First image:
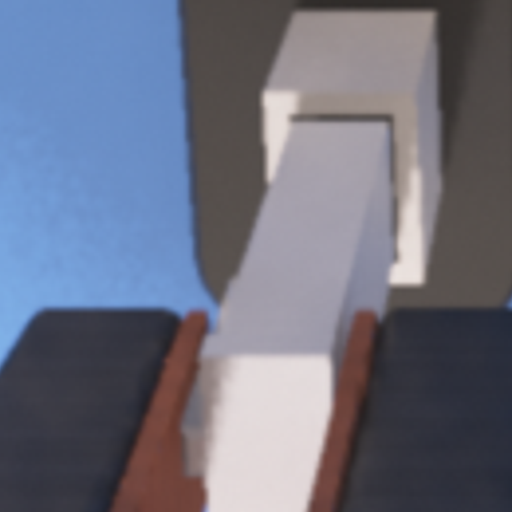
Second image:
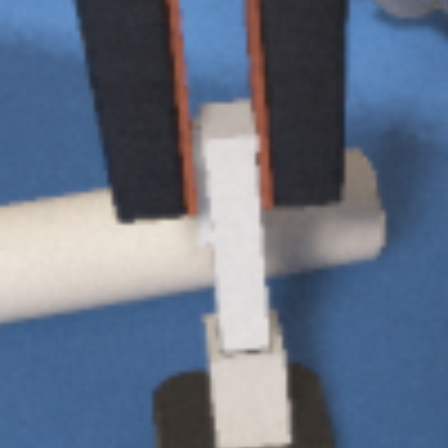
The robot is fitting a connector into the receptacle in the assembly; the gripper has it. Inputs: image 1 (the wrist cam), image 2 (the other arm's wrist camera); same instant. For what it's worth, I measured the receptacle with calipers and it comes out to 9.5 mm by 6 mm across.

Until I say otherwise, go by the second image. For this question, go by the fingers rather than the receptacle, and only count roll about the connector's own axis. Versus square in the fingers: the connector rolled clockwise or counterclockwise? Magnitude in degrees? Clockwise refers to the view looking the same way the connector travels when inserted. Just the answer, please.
0°
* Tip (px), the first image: [343, 191]
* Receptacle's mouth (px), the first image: [344, 189]
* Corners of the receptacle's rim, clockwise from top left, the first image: [288, 114], [393, 114], [399, 264], [295, 264]
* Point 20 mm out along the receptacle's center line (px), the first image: [292, 374]
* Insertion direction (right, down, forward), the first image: [0.00, -0.29, 0.96]
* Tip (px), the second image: [243, 334]
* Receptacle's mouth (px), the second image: [243, 335]
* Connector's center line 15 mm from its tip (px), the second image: [234, 218]
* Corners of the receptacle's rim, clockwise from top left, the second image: [215, 319], [265, 314], [272, 351], [220, 356]
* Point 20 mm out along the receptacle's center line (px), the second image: [231, 179]
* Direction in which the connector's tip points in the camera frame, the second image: [0.05, 0.88, 0.47]
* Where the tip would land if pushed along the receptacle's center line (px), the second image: [243, 335]
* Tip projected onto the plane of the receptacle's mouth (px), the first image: [344, 189]
